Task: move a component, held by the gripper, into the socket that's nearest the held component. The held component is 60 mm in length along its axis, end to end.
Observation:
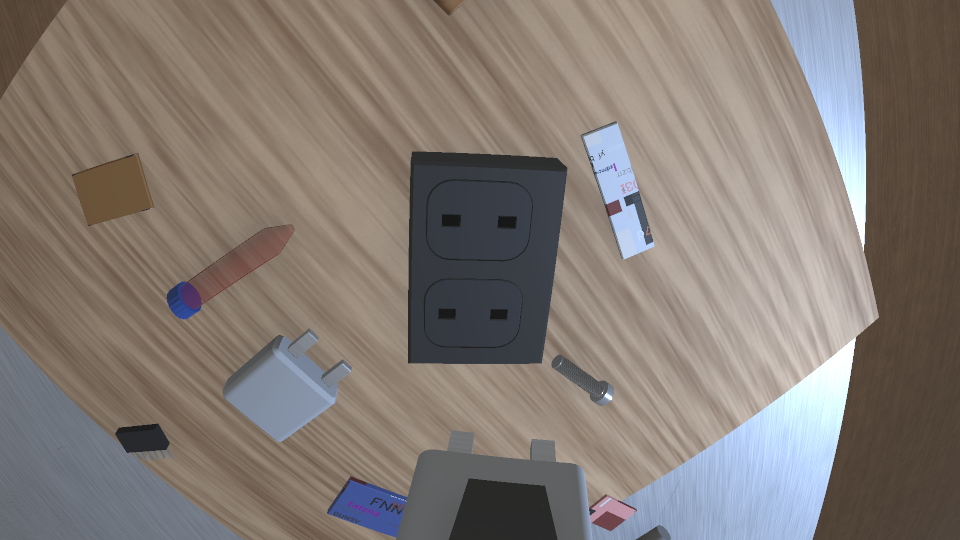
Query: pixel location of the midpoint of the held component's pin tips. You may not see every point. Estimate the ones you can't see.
(502, 440)
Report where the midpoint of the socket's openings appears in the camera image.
(472, 314)
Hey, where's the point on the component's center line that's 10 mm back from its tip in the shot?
(500, 463)
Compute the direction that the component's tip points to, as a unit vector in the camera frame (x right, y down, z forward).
[0.08, -0.34, 0.94]
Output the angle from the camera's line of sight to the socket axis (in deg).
30
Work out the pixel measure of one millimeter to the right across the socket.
2.4
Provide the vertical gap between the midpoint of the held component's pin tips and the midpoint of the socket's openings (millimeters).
88.2
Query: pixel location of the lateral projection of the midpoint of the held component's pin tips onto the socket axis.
(498, 463)
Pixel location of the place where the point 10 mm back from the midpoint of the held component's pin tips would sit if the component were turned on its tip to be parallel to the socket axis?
(507, 465)
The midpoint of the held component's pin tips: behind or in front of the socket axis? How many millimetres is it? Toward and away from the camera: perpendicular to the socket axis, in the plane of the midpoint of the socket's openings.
8.9 mm in front
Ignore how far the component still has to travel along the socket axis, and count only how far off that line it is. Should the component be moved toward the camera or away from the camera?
away from the camera
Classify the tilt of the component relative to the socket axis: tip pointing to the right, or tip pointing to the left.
Right
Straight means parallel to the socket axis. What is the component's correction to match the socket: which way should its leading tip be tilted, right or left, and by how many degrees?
Left, 9 degrees
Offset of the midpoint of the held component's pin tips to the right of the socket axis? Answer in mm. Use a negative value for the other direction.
2.3
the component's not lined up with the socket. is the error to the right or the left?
to the right
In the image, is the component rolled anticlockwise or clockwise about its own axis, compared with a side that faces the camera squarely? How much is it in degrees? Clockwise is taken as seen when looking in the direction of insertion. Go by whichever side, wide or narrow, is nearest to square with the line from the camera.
3° clockwise
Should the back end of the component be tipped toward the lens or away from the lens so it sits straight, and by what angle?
Away from the lens, 6°
